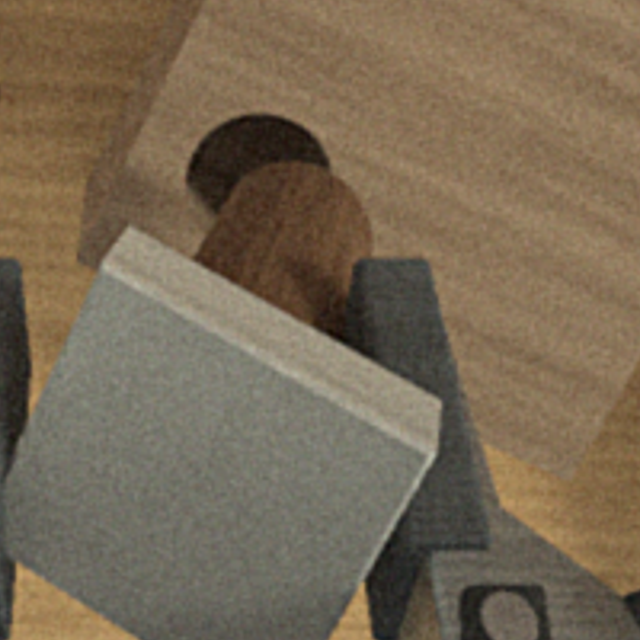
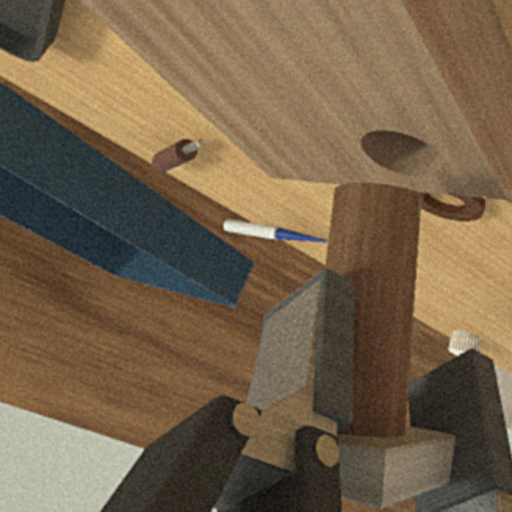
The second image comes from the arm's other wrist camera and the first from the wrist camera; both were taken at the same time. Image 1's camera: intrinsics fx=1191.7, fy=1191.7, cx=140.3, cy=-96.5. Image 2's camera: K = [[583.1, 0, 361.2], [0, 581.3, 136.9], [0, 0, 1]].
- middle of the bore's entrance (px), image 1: (259, 185)
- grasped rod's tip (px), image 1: (296, 234)
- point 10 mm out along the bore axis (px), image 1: (266, 211)
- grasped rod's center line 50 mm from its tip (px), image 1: (213, 438)
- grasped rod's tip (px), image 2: (377, 194)
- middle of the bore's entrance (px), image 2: (401, 154)
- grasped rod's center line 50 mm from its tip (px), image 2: (356, 424)
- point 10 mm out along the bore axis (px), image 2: (389, 189)
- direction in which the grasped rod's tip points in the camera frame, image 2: [0.10, -0.94, 0.32]
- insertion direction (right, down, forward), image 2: [0.33, -0.83, 0.46]
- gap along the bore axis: 13.8 mm
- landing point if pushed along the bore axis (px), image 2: (395, 146)
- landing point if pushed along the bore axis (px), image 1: (284, 196)
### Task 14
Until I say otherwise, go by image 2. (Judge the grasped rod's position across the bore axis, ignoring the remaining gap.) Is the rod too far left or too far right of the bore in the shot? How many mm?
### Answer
Left, 2.3 mm
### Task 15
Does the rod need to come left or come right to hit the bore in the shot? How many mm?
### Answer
Right, 2.3 mm
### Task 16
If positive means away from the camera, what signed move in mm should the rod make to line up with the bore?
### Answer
+3.4 mm
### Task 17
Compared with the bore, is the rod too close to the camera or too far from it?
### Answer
Too close
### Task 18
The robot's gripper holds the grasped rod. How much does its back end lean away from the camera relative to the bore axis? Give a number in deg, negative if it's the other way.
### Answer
9
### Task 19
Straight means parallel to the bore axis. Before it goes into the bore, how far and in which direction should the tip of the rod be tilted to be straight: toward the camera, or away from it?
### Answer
9° away from the camera
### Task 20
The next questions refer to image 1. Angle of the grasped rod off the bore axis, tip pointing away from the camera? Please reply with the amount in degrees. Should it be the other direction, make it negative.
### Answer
5
